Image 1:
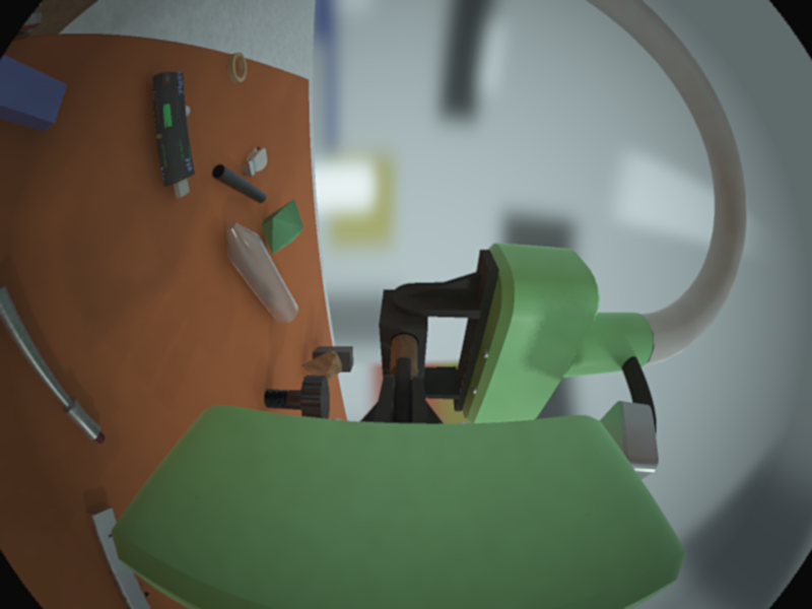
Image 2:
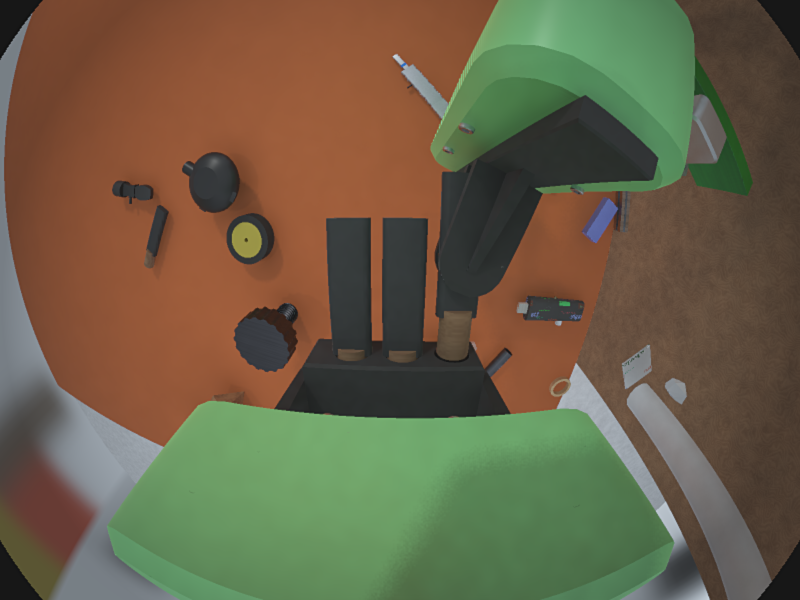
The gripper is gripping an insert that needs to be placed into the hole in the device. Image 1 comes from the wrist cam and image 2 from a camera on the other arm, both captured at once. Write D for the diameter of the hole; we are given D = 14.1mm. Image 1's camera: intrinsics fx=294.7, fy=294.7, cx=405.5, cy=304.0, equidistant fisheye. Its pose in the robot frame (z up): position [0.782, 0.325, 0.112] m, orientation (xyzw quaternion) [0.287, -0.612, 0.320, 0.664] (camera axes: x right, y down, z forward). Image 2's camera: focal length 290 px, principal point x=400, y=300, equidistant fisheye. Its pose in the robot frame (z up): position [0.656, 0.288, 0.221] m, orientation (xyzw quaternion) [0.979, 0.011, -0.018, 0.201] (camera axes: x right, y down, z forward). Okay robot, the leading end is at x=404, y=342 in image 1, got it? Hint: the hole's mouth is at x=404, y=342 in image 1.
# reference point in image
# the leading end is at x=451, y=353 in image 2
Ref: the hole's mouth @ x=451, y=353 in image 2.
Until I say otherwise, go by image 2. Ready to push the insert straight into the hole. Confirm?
Yes. It's lined up and straight, so push it straight in.
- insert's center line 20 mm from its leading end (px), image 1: x=403, y=374
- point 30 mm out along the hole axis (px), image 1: x=402, y=391
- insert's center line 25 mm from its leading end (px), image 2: x=457, y=294
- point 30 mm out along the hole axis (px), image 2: x=458, y=281
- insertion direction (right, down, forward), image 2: [-0.02, 0.95, 0.31]
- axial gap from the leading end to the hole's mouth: 0 mm
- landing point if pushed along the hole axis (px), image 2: x=451, y=353
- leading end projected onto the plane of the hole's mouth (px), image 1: x=404, y=342
